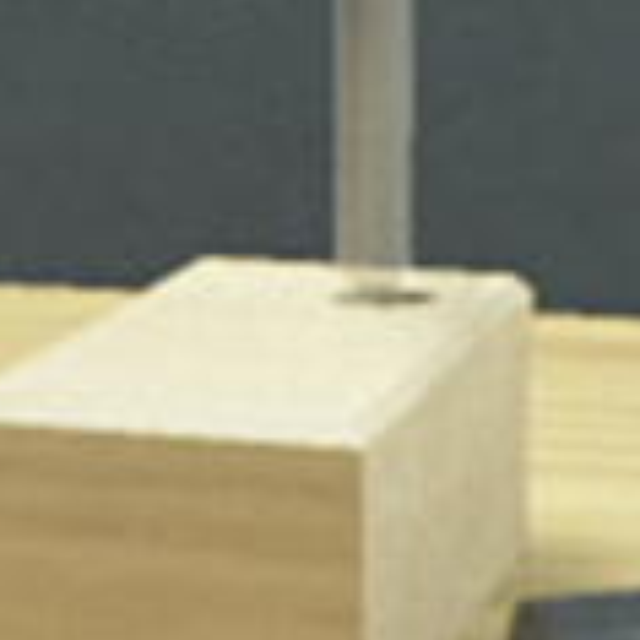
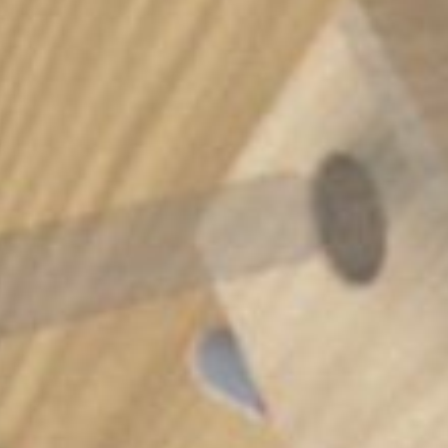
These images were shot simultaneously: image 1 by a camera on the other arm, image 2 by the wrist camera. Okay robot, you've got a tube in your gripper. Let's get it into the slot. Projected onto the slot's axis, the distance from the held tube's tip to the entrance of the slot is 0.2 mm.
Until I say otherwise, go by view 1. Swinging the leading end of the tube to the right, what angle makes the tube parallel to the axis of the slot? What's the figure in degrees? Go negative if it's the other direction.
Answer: 1
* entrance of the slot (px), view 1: [382, 296]
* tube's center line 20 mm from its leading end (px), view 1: [374, 115]
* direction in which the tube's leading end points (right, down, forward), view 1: [-0.02, 0.93, 0.38]
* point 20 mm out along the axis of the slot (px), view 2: [143, 249]
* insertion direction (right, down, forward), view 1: [-0.01, 0.96, 0.27]
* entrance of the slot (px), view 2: [344, 220]
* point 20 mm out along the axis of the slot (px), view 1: [381, 116]
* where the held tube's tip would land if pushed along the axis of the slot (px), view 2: [326, 208]
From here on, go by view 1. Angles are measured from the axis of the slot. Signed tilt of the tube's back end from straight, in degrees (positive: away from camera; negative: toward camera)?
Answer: -6°
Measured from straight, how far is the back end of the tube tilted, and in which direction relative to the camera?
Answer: 6°, toward the camera
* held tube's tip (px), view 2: [324, 208]
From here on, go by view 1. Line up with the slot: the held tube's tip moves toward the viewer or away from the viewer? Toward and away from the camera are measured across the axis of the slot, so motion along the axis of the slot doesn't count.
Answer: toward
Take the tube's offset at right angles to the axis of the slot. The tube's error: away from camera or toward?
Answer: Away from the camera.
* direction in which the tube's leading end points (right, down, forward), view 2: [0.90, -0.11, 0.43]
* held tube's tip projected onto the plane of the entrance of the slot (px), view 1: [372, 291]
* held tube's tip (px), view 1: [372, 289]
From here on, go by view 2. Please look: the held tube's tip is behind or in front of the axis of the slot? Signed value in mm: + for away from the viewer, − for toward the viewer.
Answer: 2.6
